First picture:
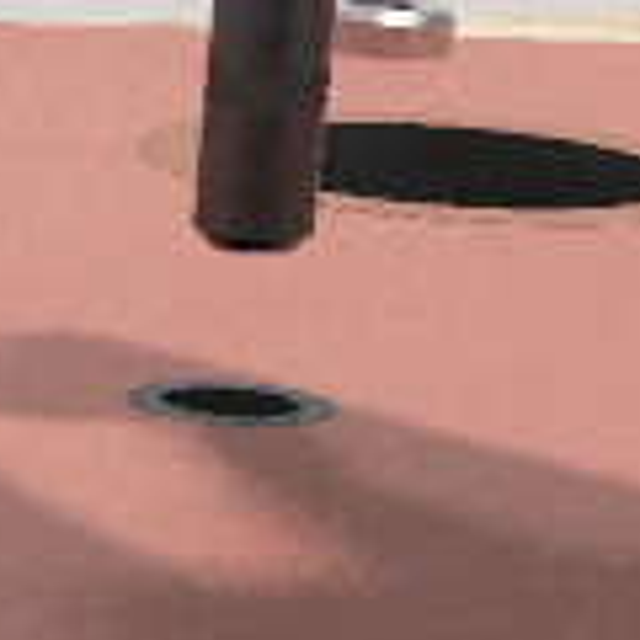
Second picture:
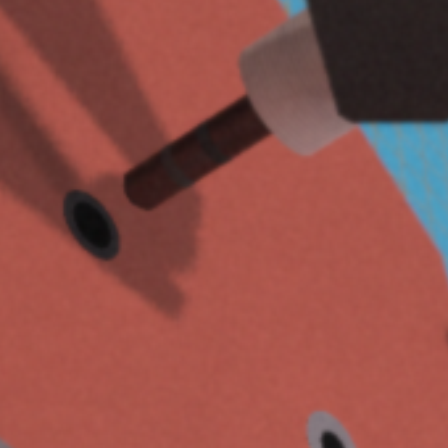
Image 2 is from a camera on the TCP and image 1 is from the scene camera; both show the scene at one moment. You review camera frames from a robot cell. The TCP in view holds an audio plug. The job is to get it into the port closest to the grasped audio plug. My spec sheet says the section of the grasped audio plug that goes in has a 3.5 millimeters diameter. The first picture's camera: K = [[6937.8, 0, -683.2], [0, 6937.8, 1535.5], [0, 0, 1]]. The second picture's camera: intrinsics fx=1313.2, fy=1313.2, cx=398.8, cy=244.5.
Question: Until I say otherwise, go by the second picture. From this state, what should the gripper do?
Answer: It's lined up and straight, so push it straight in.
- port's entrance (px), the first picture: (231, 403)
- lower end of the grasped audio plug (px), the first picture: (251, 246)
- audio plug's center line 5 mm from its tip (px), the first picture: (268, 71)
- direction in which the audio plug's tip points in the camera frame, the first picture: [-0.05, 0.93, 0.36]
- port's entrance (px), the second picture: (91, 225)
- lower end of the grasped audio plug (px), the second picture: (134, 194)
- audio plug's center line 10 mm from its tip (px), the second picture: (236, 128)
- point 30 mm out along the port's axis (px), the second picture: (409, 21)
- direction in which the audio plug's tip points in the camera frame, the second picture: [-0.81, 0.46, 0.35]
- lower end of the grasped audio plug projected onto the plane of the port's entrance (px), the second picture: (89, 222)
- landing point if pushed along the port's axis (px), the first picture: (236, 405)
